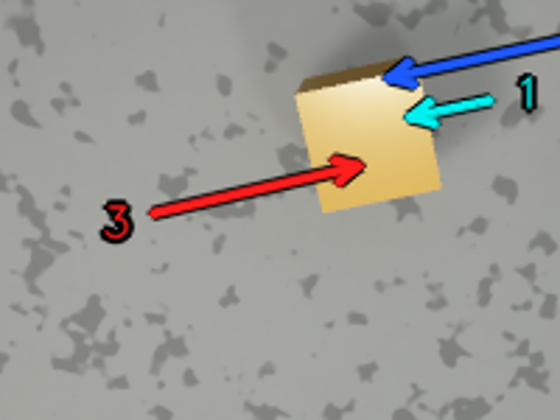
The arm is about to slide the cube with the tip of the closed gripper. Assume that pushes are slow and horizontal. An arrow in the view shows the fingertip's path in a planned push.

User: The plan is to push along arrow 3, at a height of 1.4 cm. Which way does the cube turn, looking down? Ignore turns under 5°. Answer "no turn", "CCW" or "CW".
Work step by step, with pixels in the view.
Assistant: The push goes from (153, 213) to (358, 166).
In the view, it goes mostly right.
The center of mass is at (369, 131).
The push's line passes below the center of mass.
Pushing right, below the center of mass, turns it counterclockwise.
Answer: CCW
